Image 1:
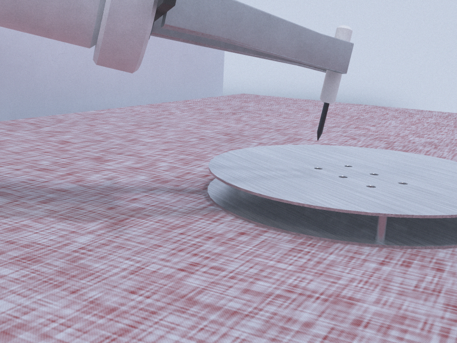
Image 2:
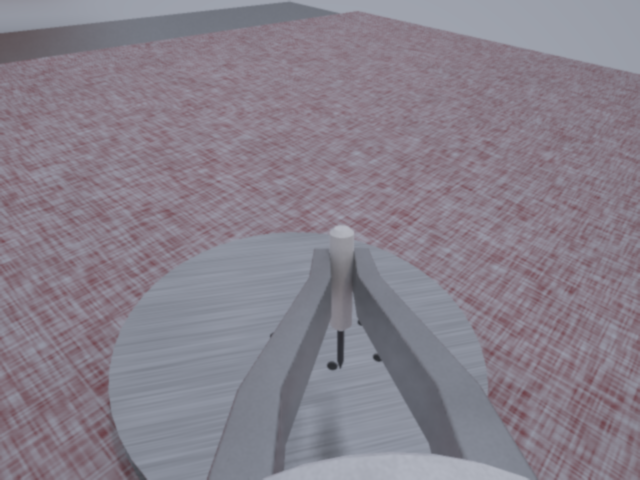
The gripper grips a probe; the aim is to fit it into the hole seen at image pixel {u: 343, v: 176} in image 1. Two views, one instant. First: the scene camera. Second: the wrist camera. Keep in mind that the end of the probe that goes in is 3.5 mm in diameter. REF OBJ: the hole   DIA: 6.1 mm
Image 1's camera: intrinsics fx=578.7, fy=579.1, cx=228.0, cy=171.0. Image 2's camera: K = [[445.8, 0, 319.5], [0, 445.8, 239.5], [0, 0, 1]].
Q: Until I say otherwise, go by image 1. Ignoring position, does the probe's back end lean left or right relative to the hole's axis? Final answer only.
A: Right
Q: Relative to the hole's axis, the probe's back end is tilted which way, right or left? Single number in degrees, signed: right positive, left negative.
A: 9
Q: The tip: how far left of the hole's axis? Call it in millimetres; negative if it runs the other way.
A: 18.6
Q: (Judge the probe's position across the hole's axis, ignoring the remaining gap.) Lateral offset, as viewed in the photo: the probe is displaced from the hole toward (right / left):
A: Left
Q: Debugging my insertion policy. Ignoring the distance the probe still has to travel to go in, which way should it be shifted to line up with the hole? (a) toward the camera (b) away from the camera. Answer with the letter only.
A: b
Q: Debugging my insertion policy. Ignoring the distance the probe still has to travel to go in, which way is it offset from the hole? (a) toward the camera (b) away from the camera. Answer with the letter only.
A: a
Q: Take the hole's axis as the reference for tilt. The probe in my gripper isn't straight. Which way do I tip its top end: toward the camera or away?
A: Toward the camera.
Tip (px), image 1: [317, 140]
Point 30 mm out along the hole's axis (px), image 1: [347, 132]
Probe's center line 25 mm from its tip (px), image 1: [326, 103]
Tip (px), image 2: [340, 368]
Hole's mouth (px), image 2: [332, 365]
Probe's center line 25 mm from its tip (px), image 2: [340, 326]
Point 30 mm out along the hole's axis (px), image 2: [337, 329]
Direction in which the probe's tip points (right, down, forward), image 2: [0.01, 0.90, 0.43]
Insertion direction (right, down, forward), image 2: [-0.06, 0.80, 0.60]
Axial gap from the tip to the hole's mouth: 24.9 mm
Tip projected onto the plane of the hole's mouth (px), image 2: [335, 398]
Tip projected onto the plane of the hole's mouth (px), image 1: [314, 177]
